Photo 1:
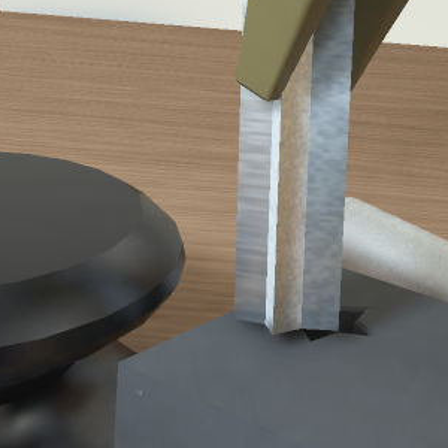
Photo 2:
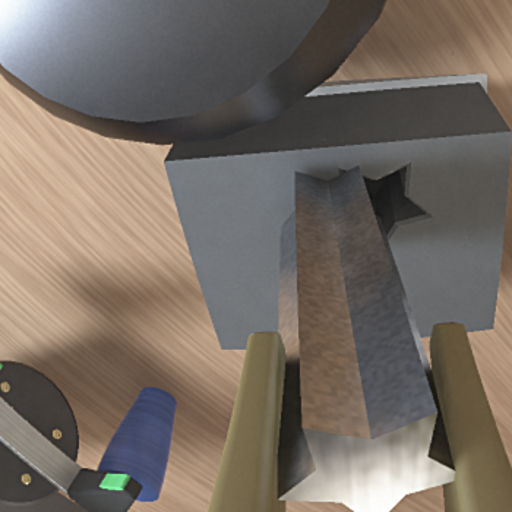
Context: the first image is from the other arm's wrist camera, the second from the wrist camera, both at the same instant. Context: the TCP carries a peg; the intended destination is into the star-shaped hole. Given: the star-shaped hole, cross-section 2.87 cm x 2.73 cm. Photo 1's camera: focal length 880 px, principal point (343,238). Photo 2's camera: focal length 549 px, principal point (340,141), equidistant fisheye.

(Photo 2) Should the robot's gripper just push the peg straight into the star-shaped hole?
No. Swing the peg's rear end 5° left and 8° farther from the camera, pivoting on its tip. Twist it 2° counterclockwise, as seen from its rear end. Shift the peg 13.5 mm right and 2.4 mm farther from the camera. Then guide it straight in.
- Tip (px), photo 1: (290,320)
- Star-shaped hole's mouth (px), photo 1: (325,317)
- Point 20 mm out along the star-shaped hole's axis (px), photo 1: (334,249)
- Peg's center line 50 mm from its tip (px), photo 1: (298,129)
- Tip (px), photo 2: (329,207)
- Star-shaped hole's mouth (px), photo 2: (377,207)
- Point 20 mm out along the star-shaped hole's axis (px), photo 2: (383,250)
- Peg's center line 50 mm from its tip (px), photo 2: (346,315)
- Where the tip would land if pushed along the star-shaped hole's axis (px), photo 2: (329,202)
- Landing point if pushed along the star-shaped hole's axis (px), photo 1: (289,328)
